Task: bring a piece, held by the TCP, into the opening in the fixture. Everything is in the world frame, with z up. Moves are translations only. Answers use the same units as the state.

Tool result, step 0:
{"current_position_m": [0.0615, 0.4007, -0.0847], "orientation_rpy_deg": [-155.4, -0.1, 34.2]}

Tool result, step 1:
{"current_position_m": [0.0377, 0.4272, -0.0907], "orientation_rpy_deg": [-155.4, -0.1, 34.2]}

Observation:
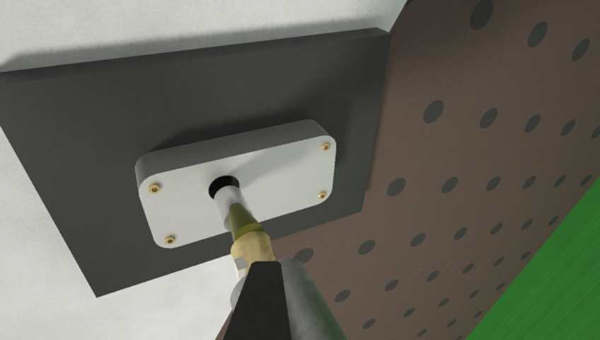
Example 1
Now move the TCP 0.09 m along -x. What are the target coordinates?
[-0.0523, 0.4272, -0.0907]
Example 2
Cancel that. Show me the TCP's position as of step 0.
[0.0615, 0.4007, -0.0847]
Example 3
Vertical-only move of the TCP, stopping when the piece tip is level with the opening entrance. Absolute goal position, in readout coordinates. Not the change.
[0.0377, 0.4272, -0.0960]
